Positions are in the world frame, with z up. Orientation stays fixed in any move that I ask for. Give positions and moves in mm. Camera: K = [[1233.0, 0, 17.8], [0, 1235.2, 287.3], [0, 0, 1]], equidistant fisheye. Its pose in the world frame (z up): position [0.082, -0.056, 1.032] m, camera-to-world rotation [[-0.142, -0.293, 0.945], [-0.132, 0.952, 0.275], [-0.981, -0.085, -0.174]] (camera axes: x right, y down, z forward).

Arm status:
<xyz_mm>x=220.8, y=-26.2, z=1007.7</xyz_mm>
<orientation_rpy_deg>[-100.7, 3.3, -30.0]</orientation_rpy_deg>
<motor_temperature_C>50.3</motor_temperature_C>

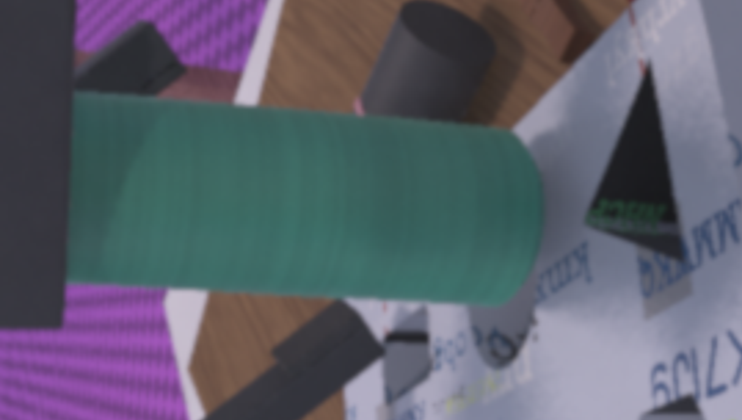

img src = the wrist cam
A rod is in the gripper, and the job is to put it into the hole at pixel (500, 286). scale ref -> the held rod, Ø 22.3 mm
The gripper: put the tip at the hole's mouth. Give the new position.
x=227.9, y=-15.6, z=1002.4
